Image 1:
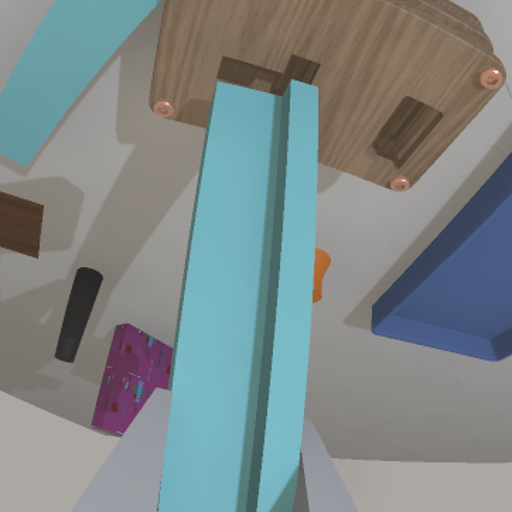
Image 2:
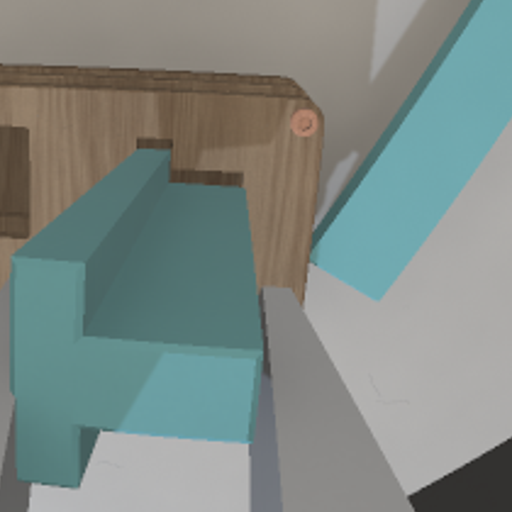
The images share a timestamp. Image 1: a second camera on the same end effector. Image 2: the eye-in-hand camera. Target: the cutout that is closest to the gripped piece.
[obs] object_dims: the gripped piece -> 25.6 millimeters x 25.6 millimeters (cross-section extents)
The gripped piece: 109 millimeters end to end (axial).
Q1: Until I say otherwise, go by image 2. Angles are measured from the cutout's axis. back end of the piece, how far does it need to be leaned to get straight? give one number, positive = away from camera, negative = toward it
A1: +10°

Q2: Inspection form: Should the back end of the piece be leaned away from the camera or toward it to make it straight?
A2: The back end should be leaned 10° away from the camera.

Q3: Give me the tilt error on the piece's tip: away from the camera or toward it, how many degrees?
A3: Away from the camera, 10°

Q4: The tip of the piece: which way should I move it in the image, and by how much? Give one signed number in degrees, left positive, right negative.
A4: 4°

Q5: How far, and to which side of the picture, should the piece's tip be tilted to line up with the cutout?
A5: 4° to the left
